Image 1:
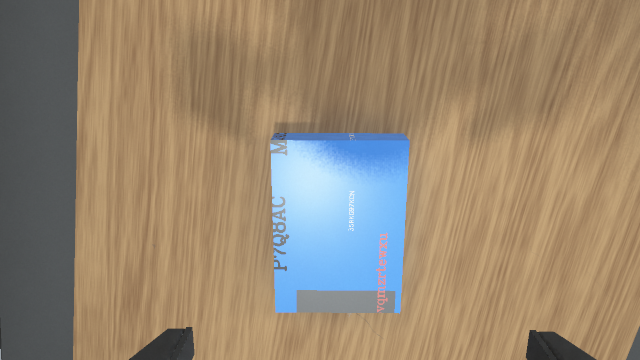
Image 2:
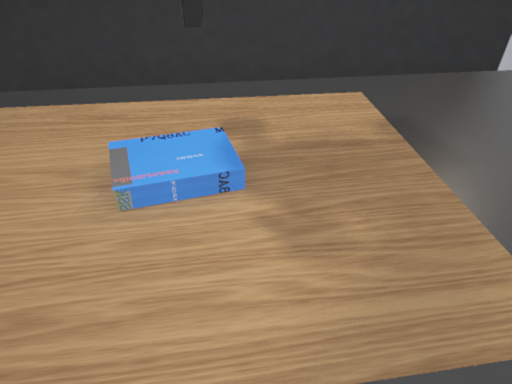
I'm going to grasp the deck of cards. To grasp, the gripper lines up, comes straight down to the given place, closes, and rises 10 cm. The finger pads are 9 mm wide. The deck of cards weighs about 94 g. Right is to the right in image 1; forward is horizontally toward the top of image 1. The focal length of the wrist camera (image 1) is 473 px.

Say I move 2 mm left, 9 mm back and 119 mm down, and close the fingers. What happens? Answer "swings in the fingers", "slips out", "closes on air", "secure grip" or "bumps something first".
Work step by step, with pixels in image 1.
Open fingertips: [251, 219] and [428, 220]
Their height above the table: 7 mm
Way in: clear.
The fingers overlap it by 12 mm from their tips.
Width at the pads: 66 mm
Once gripped, the pads press on it head-on.
Weight: about 94 g
Center of mass: [338, 224], 2 mm horizontally from the middle of where it's gripped
The pads can hold that.
Answer: secure grip
